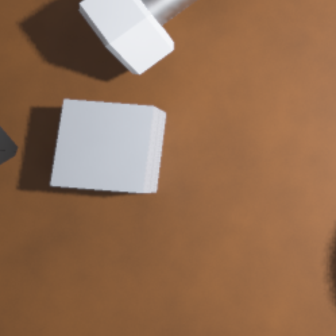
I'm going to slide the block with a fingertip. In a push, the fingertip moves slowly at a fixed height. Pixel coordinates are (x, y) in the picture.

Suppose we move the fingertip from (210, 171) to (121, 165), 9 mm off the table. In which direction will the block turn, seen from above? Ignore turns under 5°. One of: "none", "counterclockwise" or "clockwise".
clockwise
